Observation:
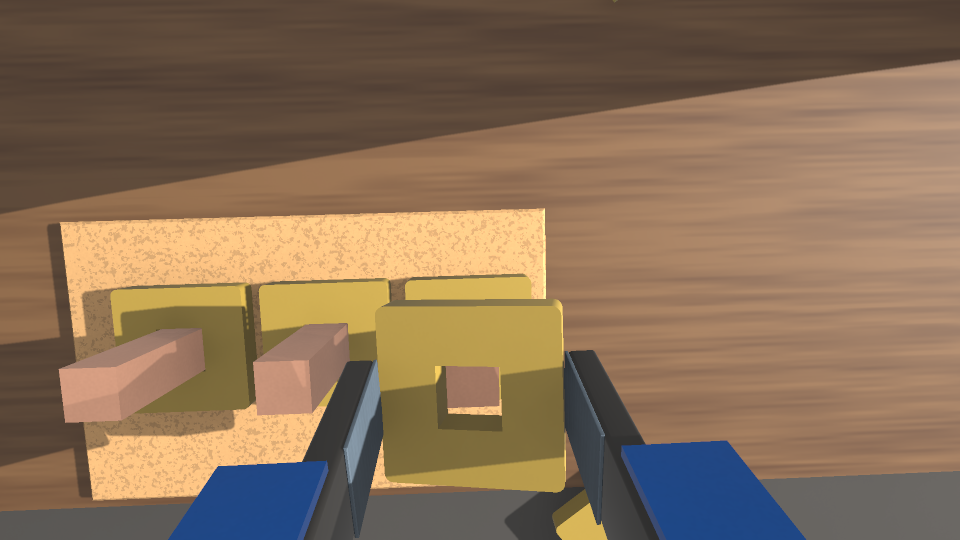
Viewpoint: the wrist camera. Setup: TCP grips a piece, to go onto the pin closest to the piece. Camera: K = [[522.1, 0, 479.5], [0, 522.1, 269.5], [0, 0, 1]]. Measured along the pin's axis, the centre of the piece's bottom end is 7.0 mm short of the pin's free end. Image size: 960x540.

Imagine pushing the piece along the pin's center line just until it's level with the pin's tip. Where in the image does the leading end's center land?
(475, 375)
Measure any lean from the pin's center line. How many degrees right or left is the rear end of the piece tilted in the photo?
12° left.
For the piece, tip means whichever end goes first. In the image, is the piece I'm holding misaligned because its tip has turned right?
Yes
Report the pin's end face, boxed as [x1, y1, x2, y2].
[443, 353, 499, 408]
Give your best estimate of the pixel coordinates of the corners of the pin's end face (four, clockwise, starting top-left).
(443, 355), (498, 353), (499, 406), (445, 408)
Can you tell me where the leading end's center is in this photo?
(476, 384)
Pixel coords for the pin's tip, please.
(471, 380)
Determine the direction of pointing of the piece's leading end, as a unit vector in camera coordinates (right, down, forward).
[0.18, -0.12, 0.98]
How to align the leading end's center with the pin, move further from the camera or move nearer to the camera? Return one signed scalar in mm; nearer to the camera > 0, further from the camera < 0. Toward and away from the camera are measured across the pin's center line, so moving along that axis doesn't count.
-1.3
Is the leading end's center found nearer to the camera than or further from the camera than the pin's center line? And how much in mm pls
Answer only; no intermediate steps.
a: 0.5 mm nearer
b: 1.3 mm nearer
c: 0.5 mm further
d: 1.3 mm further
b
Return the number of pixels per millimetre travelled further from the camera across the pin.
4.0
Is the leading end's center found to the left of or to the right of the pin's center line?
Right
